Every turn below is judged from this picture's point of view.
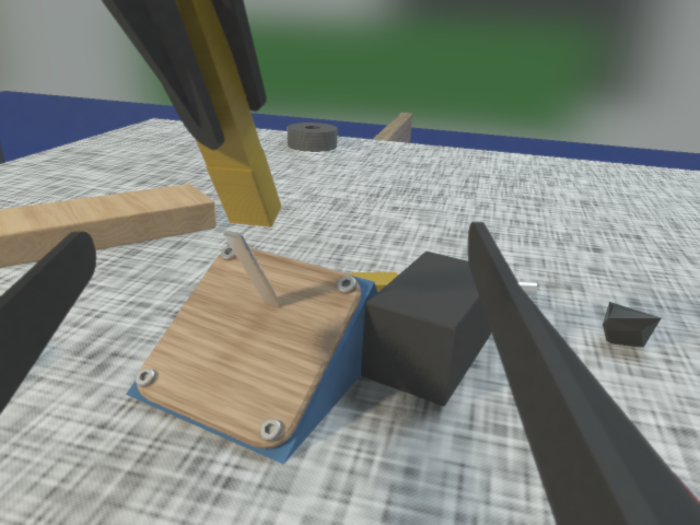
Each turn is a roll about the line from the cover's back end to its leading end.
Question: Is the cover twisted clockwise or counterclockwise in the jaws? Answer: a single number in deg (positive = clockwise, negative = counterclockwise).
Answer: -23

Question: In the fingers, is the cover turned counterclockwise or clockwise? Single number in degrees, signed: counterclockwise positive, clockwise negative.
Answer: 23
